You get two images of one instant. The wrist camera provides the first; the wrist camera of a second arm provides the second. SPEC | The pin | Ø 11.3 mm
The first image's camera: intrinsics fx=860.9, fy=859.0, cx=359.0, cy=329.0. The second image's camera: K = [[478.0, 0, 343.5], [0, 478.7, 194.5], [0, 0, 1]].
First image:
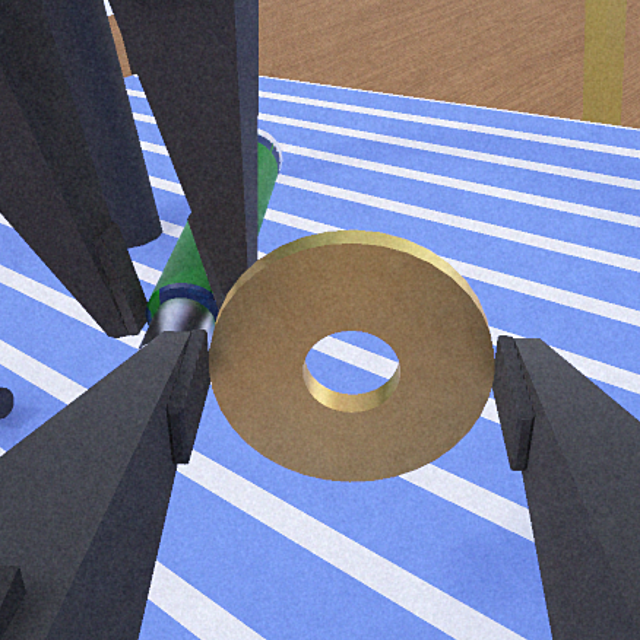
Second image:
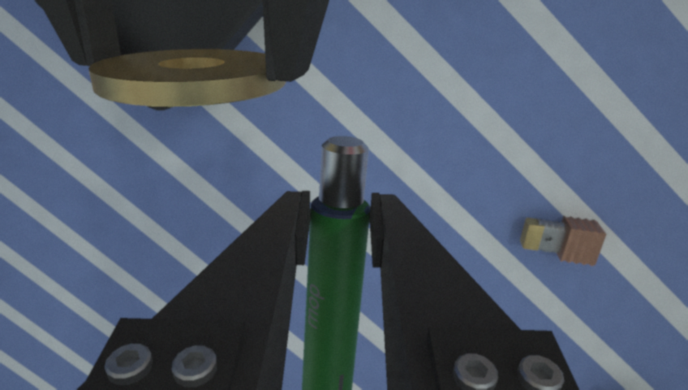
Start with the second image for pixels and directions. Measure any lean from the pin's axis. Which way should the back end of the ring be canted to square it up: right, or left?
It should be canted right.
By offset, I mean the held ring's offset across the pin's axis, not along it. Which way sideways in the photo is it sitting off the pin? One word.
left
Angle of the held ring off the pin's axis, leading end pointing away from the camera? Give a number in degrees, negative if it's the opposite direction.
1.3
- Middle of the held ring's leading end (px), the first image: x=352, y=355
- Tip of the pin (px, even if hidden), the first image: x=165, y=374
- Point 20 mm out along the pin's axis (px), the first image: x=132, y=455
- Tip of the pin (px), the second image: x=345, y=141
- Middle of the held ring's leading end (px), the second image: x=194, y=83
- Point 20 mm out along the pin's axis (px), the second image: x=352, y=54
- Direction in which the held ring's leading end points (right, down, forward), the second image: [-0.02, 0.91, 0.42]
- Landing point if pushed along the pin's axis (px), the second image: x=196, y=136
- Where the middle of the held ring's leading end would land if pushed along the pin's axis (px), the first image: x=356, y=311
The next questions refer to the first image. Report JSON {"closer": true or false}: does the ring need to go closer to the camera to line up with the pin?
{"closer": false}
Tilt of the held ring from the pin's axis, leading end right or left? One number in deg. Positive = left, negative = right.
1.8
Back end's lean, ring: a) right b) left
a
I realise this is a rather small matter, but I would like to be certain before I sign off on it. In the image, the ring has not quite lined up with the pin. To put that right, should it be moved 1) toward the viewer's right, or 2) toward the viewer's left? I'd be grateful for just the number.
2
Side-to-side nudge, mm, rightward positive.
-26.7 mm
